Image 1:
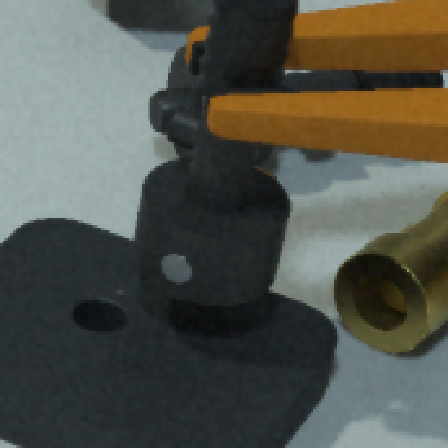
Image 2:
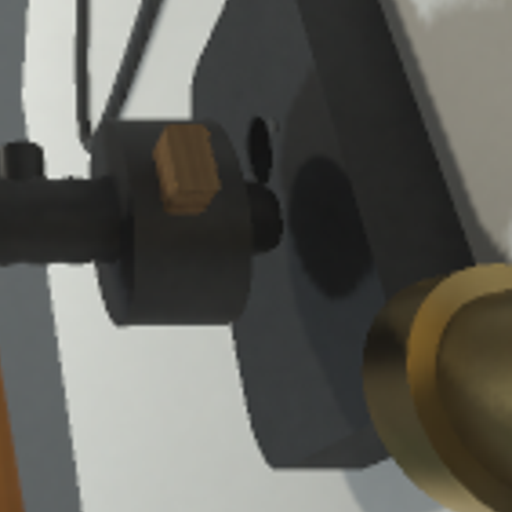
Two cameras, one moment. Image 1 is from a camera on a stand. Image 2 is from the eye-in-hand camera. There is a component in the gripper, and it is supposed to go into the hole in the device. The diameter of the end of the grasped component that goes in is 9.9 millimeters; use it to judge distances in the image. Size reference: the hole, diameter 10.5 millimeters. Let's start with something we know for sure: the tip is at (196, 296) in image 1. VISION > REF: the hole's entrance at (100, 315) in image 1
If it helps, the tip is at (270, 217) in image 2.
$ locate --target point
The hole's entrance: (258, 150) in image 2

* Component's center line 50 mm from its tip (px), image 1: (242, 67)
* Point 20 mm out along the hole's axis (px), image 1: (111, 229)
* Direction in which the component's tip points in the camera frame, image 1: [-0.06, 0.76, 0.65]
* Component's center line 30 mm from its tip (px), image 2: (57, 220)
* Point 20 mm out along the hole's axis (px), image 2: (132, 150)
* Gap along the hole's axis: 4.6 mm
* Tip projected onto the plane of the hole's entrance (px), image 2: (303, 217)
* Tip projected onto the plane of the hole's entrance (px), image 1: (193, 315)

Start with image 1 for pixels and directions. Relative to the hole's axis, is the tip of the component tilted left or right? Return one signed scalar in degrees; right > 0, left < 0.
-1.7

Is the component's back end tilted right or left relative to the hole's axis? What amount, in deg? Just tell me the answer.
Right, 1.7°

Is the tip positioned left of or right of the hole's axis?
Right

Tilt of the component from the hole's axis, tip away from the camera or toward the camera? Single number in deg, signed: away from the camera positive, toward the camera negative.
-0.4

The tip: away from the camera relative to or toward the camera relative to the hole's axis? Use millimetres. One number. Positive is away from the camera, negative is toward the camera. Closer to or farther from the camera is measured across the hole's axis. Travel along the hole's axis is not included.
4.0

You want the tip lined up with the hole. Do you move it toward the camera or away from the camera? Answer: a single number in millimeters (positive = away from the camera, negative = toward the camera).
-4.0
